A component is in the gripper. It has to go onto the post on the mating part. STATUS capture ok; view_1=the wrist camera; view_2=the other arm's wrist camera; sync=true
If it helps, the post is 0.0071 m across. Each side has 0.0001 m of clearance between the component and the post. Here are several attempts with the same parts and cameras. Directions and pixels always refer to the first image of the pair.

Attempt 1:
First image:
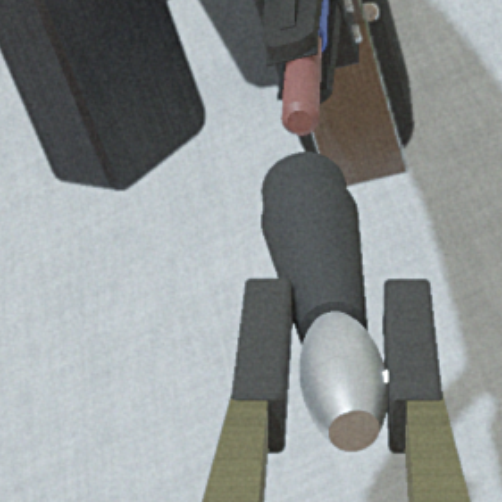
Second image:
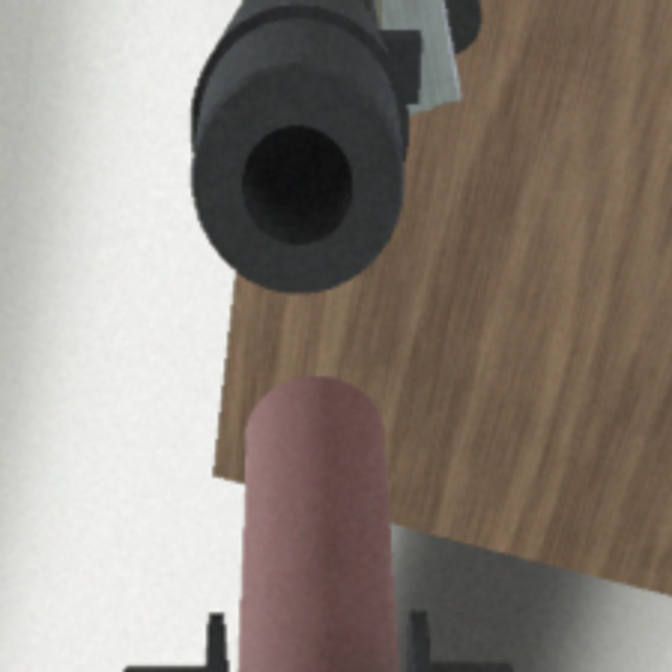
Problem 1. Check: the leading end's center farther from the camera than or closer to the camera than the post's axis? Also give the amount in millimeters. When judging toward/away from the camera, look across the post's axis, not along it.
1.6 mm closer
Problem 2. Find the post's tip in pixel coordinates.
[299, 121]
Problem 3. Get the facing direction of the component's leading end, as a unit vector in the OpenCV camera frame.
[-0.14, -0.42, 0.90]
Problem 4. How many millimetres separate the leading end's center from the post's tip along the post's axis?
28.8 mm

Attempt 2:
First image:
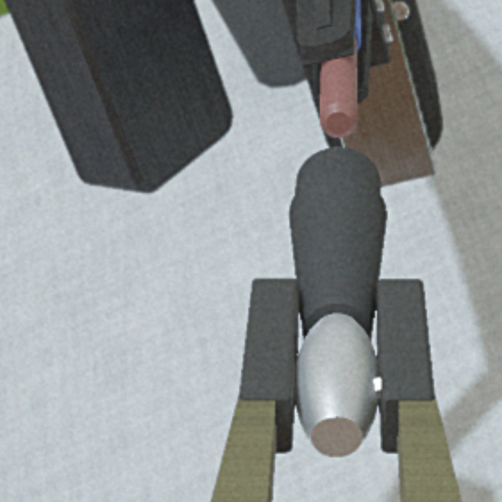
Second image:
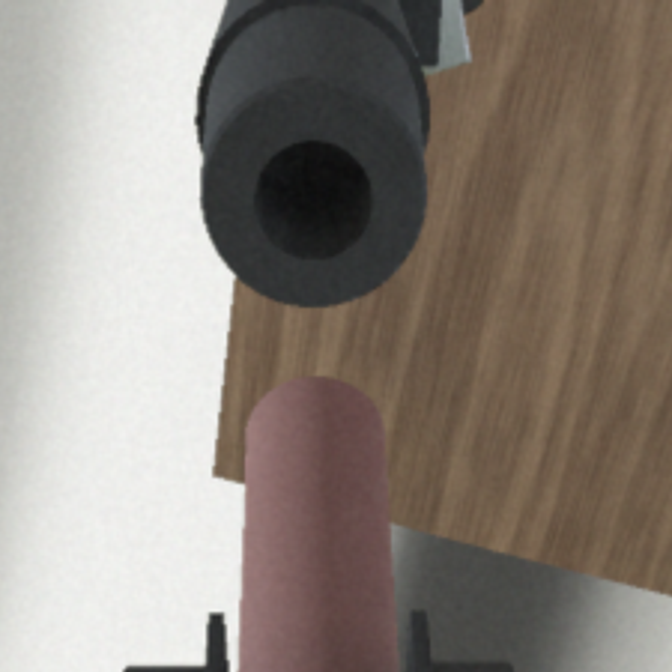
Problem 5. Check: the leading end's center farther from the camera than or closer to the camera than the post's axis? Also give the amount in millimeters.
0.0 mm
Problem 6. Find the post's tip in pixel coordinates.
[338, 123]
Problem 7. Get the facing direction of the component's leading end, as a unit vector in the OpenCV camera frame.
[-0.01, -0.45, 0.89]
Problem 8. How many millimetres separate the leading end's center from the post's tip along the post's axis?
23.0 mm

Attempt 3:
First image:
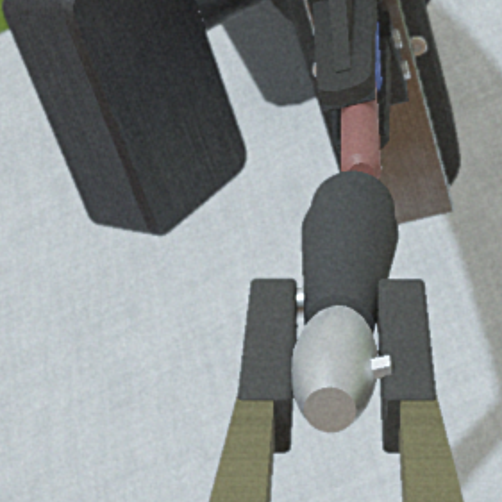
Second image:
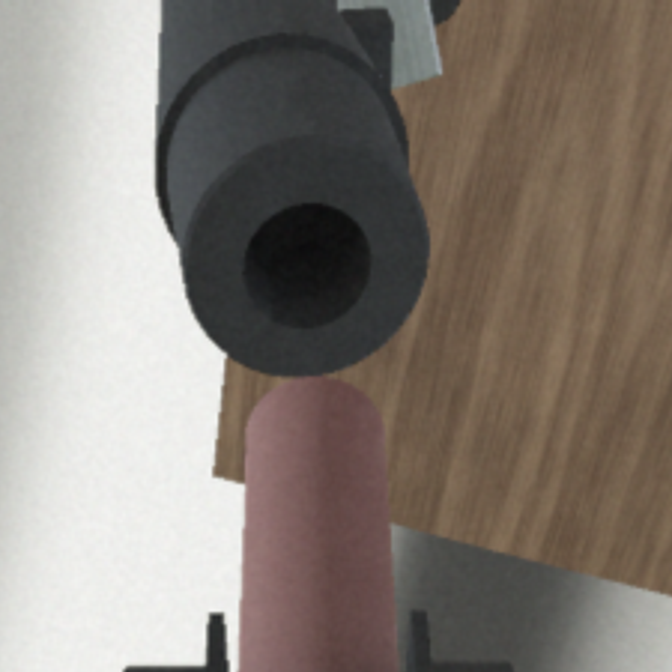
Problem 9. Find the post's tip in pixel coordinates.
[361, 174]
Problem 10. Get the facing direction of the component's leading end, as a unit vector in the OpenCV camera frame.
[0.04, -0.32, 0.95]
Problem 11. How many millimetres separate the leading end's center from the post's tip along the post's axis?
12.4 mm

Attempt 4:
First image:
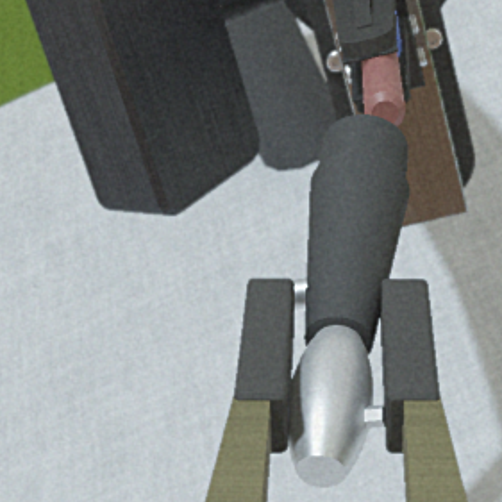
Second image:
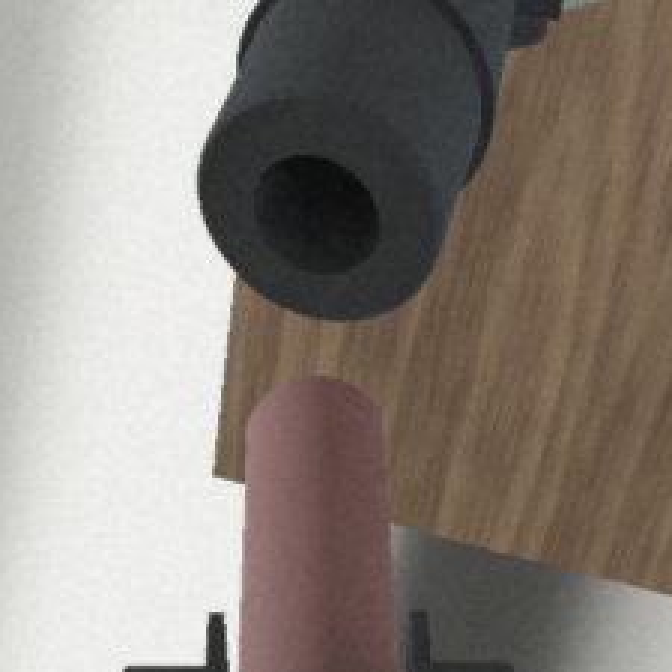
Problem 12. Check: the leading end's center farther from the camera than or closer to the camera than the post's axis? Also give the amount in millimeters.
0.8 mm farther
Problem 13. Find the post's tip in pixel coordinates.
[385, 113]
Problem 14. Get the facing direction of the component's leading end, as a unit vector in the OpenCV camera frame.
[0.09, -0.62, 0.78]
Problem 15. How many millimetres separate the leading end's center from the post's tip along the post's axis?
13.6 mm
